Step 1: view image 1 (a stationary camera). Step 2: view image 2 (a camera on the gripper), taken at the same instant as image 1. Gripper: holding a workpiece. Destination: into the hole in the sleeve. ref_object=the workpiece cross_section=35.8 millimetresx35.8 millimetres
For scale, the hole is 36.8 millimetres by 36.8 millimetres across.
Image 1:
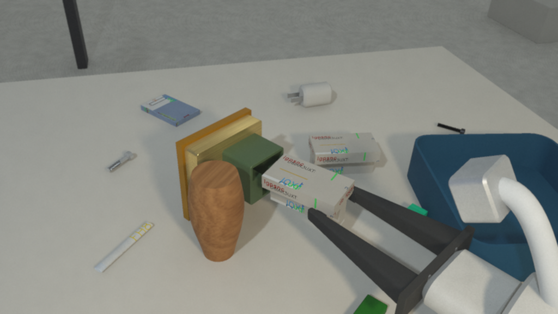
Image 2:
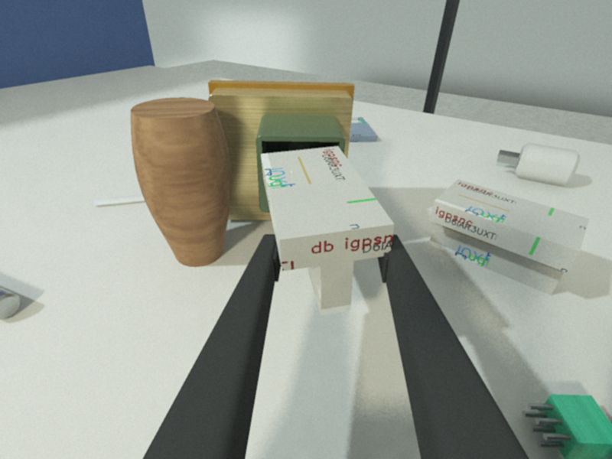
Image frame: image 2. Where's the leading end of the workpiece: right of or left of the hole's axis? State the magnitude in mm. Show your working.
Tip at [301, 185], hole at [300, 177]
Gap along the axis ≈ 7.1 mm
Pushed straight in, it lands at [301, 178]
Its miss has a component of 1.0 px right
Scale that way ≈ 1.99 px/mm
Offset = 1.0 / 1.99 = 0.5 mm
Answer: 0.5 mm right

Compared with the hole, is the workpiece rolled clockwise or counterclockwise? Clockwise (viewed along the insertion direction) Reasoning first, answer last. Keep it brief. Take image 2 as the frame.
Across its tip, its midline runs from [264, 189] to [337, 181]
Matched to the hole, that would run from [264, 187] to [337, 182]
So it's rolled about 3° counterclockwise
Answer: Counterclockwise

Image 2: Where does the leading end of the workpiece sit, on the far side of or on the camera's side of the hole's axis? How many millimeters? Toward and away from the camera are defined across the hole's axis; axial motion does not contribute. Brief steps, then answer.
Image 2: tip at [301, 185], hole at [300, 177]
Image 1: tip at [273, 180], hole at [267, 176]
Let g be the gap along the axis, d the offset away from image 2's camera, and s the offset to the right in image 2
s ≈ 0.5 mm
In image 2 it looks 3.9 mm out along the axis: 0.43 g + 0.9 d = 3.9
In image 1 it looks 6.6 mm out along the axis: 0.85 g + 0.4 d + 0.34 s = 6.6
Solving: g = 7.1 mm, d = 0.9 mm
Answer: 0.9 mm to the far side

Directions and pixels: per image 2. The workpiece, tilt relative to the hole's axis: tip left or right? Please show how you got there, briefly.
Tip at [301, 185]
50 mm back along its center line: [325, 246]
If it were straight, that would be at [304, 247]
The difference has a component of 20.7 px right
At about 2.71 px/mm, that's 20.7 / 2.71 = 7.6 mm
Its tail end leans asin(7.6 / 50) = 9° that way, so its tip points left
Answer: Left
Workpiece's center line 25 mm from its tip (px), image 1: [298, 190]
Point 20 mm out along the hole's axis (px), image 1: [284, 186]
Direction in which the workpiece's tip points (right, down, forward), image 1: [-0.84, -0.33, 0.42]
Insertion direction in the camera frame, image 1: [-0.75, -0.40, 0.53]
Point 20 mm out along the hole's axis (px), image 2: [301, 196]
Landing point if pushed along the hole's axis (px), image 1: [267, 176]
